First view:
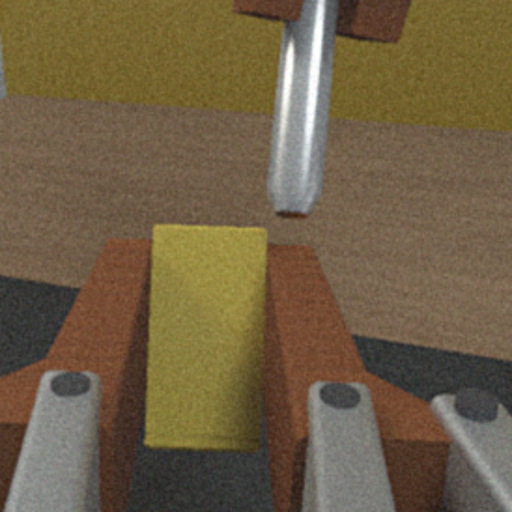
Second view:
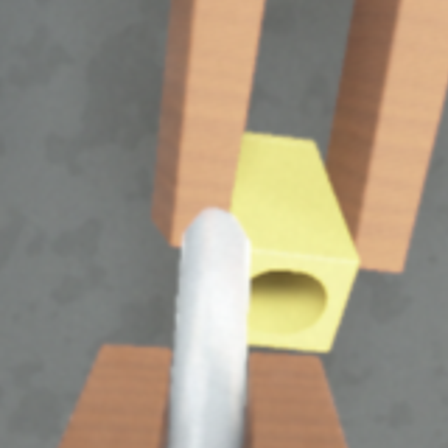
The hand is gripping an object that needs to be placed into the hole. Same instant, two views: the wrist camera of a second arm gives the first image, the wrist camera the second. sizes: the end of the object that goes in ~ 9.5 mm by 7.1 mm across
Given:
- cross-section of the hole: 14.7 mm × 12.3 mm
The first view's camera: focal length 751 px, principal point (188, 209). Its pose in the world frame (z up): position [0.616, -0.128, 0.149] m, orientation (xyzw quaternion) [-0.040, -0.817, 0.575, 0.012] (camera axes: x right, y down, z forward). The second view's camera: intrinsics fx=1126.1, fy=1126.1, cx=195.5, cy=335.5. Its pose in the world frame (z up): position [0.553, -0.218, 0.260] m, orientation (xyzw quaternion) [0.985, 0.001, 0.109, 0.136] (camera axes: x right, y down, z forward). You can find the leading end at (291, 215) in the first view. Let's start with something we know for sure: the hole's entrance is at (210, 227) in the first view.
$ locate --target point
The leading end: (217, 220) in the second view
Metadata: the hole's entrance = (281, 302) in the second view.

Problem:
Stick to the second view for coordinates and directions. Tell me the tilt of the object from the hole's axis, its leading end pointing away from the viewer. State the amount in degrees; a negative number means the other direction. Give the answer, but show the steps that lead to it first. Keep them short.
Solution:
Leading end at (217, 220)
30 mm back along its center line: (207, 393)
If it were straight, that would be at (245, 351)
The difference has a component of 39.4 px away from the viewer
At about 6.16 px/mm, that's 39.4 / 6.16 = 6.4 mm
Its tail end leans asin(6.4 / 30) = 12° that way, so its leading end points toward the viewer
=> -12
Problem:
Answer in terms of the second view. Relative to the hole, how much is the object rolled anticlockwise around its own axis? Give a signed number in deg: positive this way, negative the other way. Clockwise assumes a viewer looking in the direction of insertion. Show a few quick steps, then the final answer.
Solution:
Across its leading end, its midline runs from (199, 214) to (235, 226)
Matched to the hole, that would run from (198, 217) to (236, 224)
So it's rolled about 13° clockwise
=> -13
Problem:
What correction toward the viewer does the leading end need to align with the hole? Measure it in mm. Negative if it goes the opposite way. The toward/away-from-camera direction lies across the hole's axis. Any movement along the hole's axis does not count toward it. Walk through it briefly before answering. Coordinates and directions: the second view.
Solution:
The second view: leading end at (217, 220), hole at (281, 302)
The first view: leading end at (291, 215), hole at (210, 227)
Let g be the gap along the axis, d the offset away from the second view's camera, and s the offset to the right in the second view
s ≈ -6.4 mm
In the second view it looks -13.6 mm out along the axis: 0.61 g + 0.79 d + 0.02 s = -13.6
In the first view it looks 2.6 mm out along the axis: 1.0 g - 0.02 d + 0.01 s = 2.6
Solving: g = 2.3 mm, d = -18.8 mm
=> -18.8
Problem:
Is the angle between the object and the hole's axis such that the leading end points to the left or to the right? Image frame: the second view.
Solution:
right
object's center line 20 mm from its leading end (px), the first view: (301, 108)
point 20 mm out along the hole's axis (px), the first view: (213, 121)
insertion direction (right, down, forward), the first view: [-0.04, 1.00, -0.05]
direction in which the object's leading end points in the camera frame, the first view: [-0.13, 0.94, -0.32]
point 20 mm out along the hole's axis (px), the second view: (304, 385)
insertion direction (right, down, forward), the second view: [-0.10, -0.61, 0.79]
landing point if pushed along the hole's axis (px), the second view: (215, 212)
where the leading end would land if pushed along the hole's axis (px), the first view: (291, 228)
